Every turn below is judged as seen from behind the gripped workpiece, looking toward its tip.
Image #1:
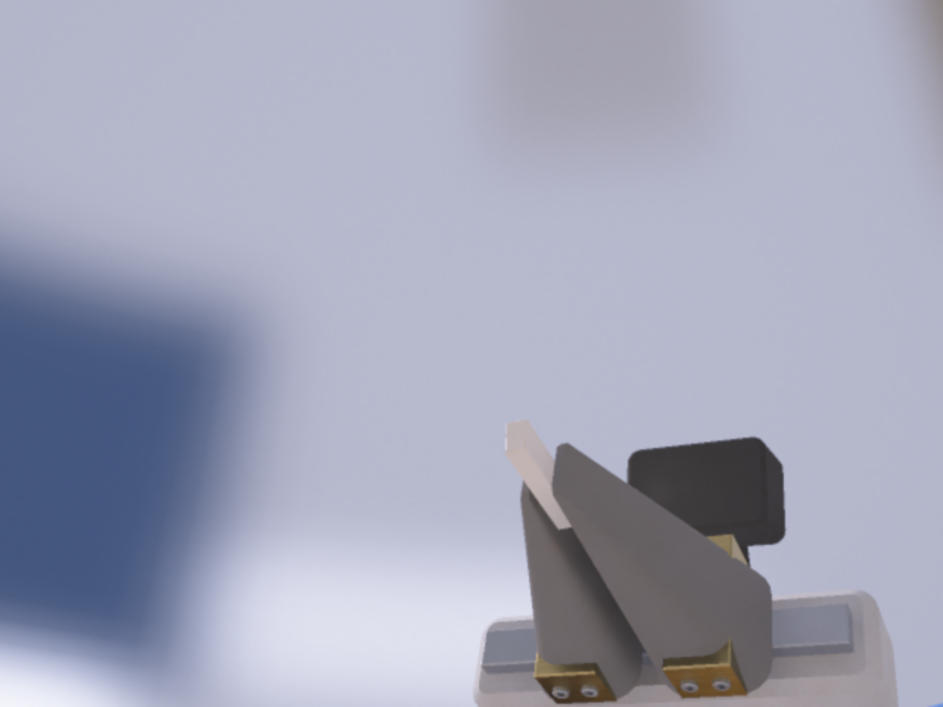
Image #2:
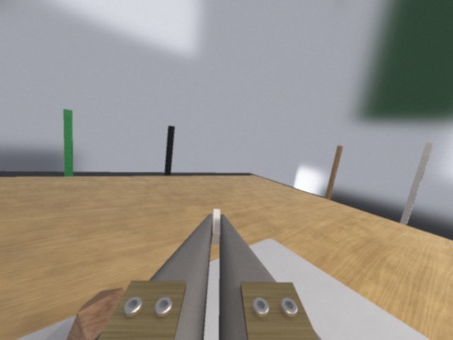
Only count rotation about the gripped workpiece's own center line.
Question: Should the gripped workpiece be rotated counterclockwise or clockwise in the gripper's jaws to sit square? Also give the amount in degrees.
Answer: counterclockwise, 5 deg
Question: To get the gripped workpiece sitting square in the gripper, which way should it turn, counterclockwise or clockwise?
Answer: counterclockwise
